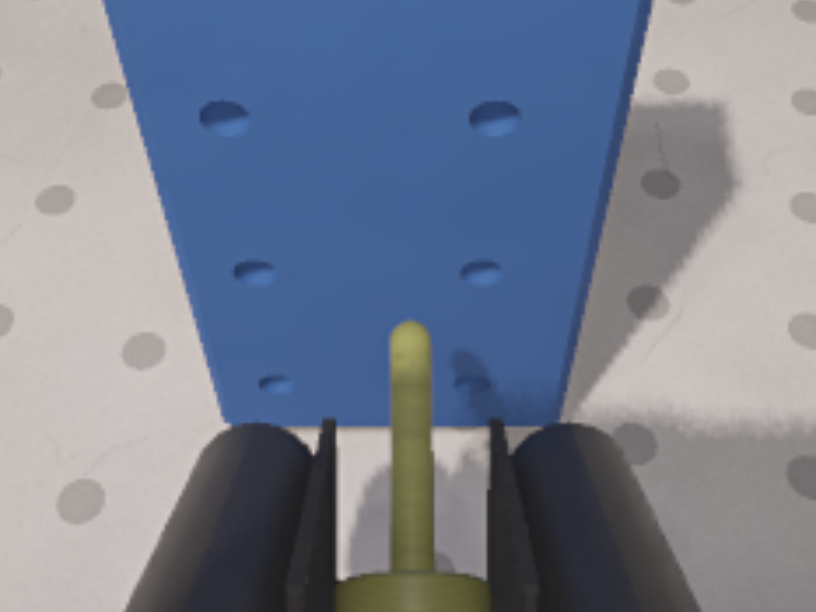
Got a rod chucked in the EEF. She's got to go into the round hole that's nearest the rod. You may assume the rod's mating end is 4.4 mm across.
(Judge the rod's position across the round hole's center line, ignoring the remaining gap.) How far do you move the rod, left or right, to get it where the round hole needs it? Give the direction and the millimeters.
7.9 mm right
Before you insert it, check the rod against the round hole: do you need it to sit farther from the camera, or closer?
Farther
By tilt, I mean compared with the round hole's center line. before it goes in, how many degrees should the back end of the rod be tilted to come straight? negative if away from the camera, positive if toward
+11°
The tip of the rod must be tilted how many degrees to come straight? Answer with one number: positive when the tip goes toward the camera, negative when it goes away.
-11°
